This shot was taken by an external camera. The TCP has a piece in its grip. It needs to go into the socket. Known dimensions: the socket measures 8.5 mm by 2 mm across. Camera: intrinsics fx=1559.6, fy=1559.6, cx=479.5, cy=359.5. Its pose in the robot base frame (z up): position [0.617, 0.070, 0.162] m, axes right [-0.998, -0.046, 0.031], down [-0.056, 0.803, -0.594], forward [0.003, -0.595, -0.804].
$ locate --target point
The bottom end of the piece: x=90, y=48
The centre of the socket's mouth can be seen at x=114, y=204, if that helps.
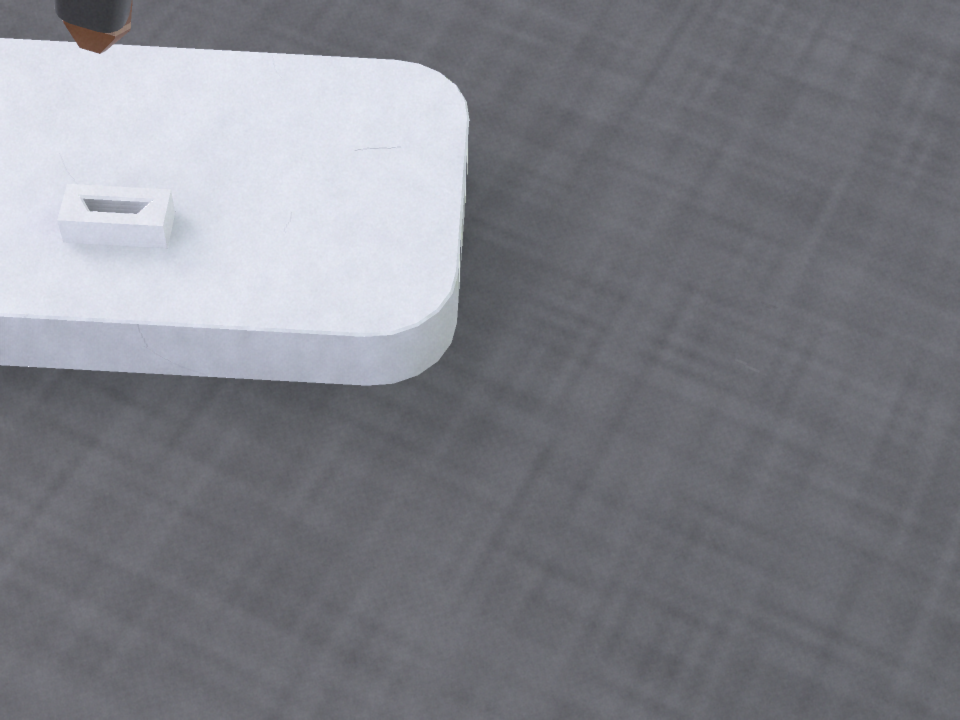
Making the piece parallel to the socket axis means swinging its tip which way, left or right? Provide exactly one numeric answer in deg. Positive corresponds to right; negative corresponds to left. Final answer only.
11

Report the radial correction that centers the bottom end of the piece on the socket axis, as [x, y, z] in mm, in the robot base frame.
[1.5, -0.2, 0.0]

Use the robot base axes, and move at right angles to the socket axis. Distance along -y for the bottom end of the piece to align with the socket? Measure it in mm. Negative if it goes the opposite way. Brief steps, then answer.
Move right ≈ -1.4 mm, along [-0.94, -0.34, 0.00]
Move to the far side ≈ 0.7 mm, along [0.34, -0.94, 0.00]
y: -1.4 × -0.34 + 0.7 × -0.94 = -0.2 mm
Answer: 0.2

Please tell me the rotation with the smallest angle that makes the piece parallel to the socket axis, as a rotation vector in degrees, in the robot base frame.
[2, 12, 0]

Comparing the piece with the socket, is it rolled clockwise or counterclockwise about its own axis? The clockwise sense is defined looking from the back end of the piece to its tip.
clockwise

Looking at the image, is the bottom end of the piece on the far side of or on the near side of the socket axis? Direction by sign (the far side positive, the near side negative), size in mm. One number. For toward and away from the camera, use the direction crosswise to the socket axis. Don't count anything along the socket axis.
-0.7

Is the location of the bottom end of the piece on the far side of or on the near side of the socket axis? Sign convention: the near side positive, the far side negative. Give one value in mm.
0.7

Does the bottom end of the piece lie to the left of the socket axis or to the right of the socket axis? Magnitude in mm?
right, 1.4 mm

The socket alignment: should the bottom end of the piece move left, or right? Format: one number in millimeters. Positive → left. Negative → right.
1.4

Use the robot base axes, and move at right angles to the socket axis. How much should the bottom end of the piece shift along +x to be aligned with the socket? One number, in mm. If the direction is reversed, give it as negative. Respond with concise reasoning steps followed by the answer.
Move right ≈ -1.4 mm, along [-0.94, -0.34, 0.00]
Move to the far side ≈ 0.7 mm, along [0.34, -0.94, 0.00]
x: -1.4 × -0.94 + 0.7 × 0.34 = 1.6 mm
Answer: 1.6

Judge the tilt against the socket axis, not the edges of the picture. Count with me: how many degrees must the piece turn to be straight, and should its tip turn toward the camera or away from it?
6 degrees, toward the camera.
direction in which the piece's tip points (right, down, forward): [-0.23, 0.55, 0.80]
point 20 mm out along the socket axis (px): x=87, y=87
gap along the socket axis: 26.2 mm
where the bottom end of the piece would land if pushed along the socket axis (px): x=126, y=206
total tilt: 12 deg
